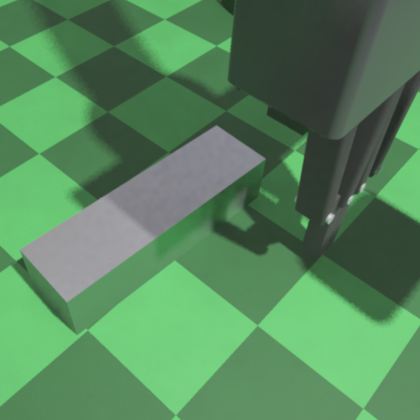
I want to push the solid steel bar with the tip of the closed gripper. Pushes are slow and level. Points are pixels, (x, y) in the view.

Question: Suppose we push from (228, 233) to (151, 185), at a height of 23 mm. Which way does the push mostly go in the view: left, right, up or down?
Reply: left

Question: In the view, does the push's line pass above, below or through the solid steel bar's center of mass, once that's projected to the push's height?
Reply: Above it

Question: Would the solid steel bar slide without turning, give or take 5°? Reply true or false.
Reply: false
